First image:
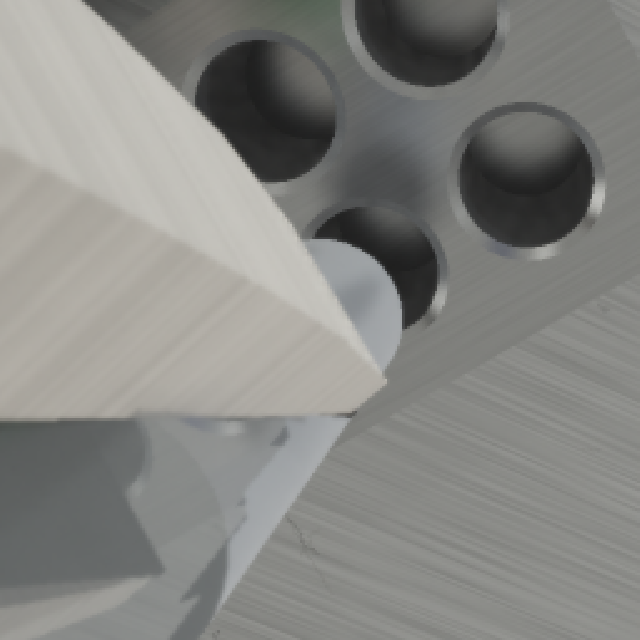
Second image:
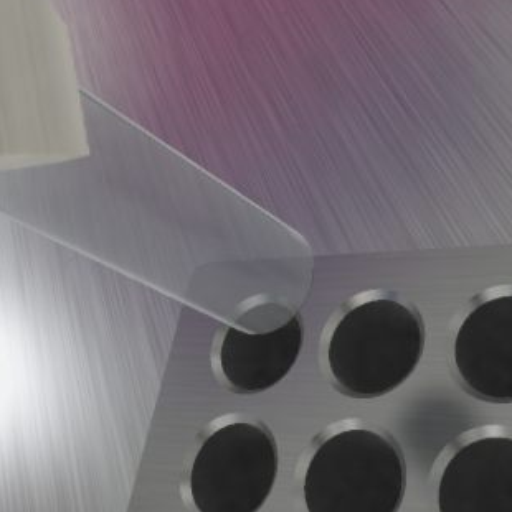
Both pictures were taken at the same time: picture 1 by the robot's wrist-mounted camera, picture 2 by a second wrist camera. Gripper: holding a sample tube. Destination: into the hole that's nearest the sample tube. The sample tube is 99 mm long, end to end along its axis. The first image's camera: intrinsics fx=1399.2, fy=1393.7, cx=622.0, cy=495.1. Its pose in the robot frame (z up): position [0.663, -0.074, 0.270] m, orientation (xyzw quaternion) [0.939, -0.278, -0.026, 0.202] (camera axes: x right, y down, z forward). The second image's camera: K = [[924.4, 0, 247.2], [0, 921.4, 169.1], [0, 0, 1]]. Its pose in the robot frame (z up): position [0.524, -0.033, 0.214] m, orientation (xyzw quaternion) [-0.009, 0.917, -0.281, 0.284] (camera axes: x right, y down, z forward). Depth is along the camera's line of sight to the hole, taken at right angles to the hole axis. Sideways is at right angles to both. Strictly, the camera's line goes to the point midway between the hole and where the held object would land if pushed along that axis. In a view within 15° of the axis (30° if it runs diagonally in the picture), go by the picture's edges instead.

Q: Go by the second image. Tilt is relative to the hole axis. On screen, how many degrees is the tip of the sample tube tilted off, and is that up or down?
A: 7.1°, up
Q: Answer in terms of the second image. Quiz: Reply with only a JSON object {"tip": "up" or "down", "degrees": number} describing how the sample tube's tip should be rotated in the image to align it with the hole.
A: {"tip": "down", "degrees": 7.1}
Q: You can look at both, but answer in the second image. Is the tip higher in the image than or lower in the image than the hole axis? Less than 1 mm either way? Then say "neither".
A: Lower
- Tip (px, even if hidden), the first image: [325, 316]
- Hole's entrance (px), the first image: [371, 275]
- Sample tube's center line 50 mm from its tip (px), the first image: [239, 392]
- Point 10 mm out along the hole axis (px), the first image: [364, 291]
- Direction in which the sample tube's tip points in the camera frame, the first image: [-0.03, -0.27, 0.96]
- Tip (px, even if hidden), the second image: [268, 280]
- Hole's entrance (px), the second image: [370, 342]
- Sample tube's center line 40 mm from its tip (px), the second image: [121, 196]
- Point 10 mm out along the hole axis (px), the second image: [349, 323]
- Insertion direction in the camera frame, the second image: [0.52, 0.52, 0.68]
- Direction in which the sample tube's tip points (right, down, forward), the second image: [0.57, 0.41, 0.71]
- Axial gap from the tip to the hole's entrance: 40 mm
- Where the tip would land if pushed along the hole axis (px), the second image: [363, 363]
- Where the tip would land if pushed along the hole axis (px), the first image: [358, 247]
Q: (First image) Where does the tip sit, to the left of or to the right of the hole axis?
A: Left
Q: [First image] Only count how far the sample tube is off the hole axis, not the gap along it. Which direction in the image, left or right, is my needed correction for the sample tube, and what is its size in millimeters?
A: Right, 4 mm
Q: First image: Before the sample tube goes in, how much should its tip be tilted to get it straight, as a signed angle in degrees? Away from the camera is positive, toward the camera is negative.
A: -5.9°
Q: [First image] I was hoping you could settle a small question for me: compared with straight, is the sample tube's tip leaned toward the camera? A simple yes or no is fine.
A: No
